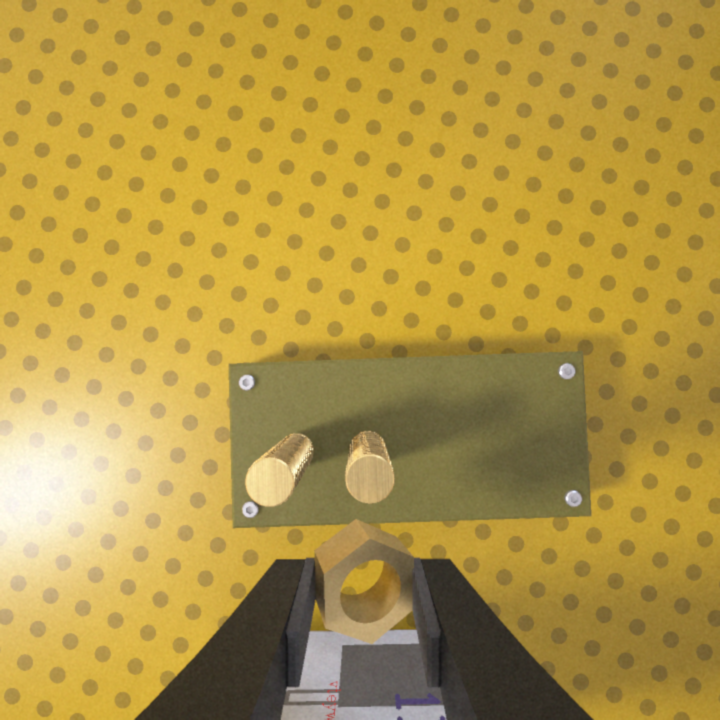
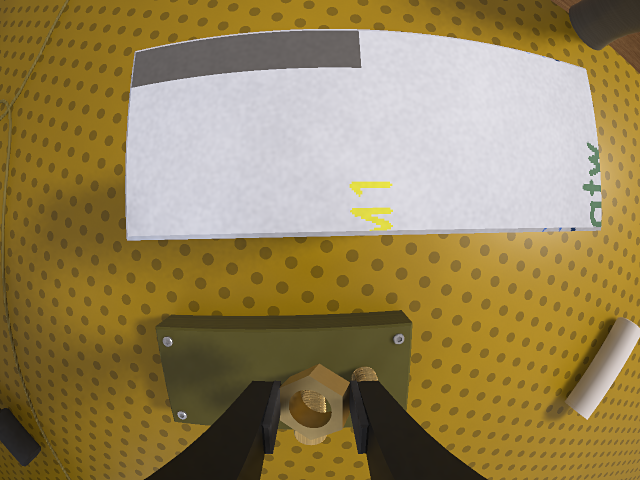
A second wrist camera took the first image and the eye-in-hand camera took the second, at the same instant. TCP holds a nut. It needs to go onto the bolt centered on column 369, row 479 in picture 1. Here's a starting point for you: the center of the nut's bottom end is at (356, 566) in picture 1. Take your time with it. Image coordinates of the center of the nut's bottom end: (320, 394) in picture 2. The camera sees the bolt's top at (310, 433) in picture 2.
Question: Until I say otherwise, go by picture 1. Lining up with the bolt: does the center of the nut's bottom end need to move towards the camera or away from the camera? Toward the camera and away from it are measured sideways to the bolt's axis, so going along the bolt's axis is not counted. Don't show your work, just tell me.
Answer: Towards

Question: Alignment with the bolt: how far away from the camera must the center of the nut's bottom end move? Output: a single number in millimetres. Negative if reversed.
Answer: -16

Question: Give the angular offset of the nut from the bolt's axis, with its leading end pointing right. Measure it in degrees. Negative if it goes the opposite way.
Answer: -17.6

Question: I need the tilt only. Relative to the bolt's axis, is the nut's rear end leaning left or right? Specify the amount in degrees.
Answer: Right, 17.6 degrees

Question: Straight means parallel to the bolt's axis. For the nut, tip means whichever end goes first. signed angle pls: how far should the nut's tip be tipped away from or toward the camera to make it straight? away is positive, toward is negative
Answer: +4.6°

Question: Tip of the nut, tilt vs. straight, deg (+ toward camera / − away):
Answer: 4.6°

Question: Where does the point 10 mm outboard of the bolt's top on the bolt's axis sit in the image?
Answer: (370, 493)

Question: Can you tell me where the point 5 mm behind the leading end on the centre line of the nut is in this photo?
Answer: (364, 580)

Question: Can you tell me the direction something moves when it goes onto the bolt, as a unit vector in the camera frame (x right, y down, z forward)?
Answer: [0.01, 0.03, 1.00]

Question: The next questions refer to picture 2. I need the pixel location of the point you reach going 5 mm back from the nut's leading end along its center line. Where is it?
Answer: (314, 403)

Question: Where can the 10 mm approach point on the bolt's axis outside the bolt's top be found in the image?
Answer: (310, 455)

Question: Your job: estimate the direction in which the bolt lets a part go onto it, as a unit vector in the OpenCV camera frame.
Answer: [0.01, -0.07, 1.00]

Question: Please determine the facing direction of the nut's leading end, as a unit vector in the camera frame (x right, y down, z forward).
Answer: [0.31, 0.00, 0.95]

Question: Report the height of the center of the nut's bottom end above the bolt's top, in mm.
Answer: 3 mm

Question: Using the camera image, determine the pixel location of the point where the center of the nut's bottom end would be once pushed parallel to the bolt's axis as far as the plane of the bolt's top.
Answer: (320, 389)

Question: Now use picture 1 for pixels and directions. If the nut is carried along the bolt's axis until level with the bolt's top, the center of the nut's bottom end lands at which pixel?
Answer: (356, 559)

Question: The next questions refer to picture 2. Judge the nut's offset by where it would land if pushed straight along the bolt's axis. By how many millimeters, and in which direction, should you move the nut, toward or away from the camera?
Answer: 16 mm away from the camera

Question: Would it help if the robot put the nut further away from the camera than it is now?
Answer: Yes
